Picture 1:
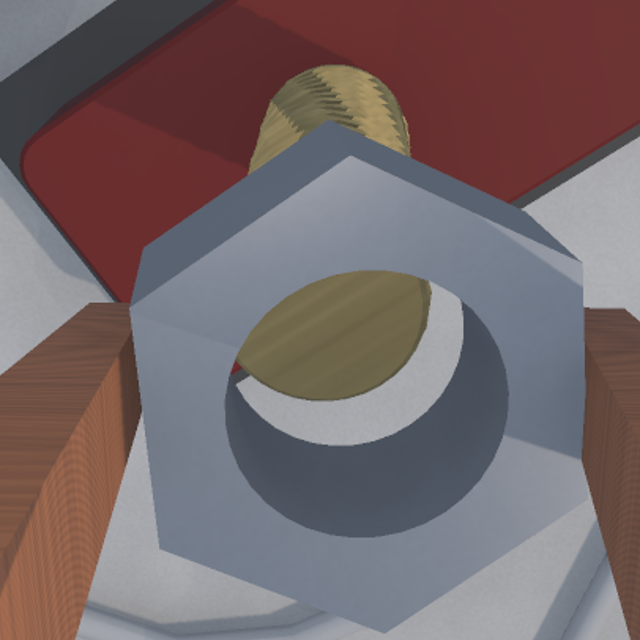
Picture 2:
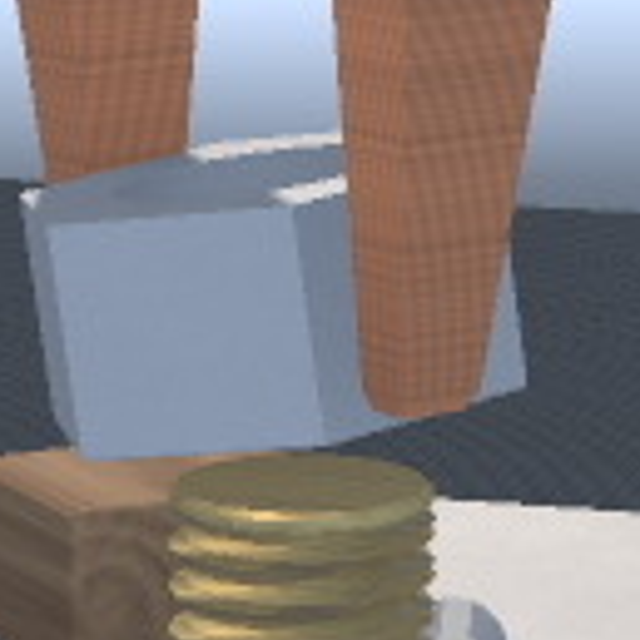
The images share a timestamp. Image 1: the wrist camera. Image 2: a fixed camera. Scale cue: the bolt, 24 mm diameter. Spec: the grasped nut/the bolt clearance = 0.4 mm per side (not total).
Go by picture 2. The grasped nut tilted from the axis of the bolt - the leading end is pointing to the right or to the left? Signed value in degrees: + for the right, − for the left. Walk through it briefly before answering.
Leading end at [286, 404]
20 mm back along its center line: [253, 177]
If it were straight, that would be at [287, 176]
The difference has a component of 33.4 px to the left
At about 11.67 px/mm, that's 33.4 / 11.67 = 2.9 mm
Its tail end leans asin(2.9 / 20) = 8° that way, so its leading end points to the right
Final answer: 8
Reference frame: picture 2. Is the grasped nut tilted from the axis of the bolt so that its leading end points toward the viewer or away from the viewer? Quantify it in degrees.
2 degrees toward
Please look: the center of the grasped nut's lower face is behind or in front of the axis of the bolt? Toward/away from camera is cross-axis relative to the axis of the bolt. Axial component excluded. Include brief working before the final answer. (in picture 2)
Picture 2: leading end at [286, 404], bolt at [302, 482]
Picture 1: leading end at [344, 333], bolt at [321, 308]
Let g be the gap along the axis, d the offset away from picture 2's camera, and s the offset to the right in picture 2
s ≈ -1.4 mm
In picture 2 it looks 6.8 mm out along the axis: 0.97 g + 0.23 d = 6.8
In picture 1 it looks 2.6 mm across the axis (right is positive): 0.86 d - 0.51 s = 2.6
Solving: g = 6.5 mm, d = 2.2 mm
Final answer: Behind
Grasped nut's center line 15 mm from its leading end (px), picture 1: [361, 385]
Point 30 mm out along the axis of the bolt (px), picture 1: [310, 445]
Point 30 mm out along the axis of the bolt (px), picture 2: [303, 139]
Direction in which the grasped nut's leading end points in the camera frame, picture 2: [0.15, 0.96, 0.23]
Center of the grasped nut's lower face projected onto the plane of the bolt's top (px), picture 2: [286, 476]
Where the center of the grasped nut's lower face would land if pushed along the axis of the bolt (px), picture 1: [345, 309]
